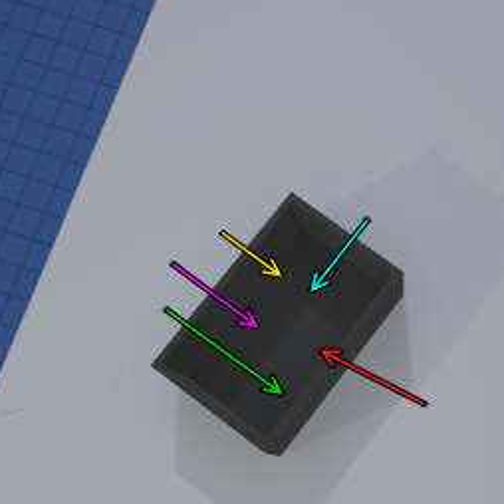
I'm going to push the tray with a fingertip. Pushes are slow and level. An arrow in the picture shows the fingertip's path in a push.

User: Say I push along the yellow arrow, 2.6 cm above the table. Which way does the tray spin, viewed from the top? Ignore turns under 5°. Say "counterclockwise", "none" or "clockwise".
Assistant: clockwise
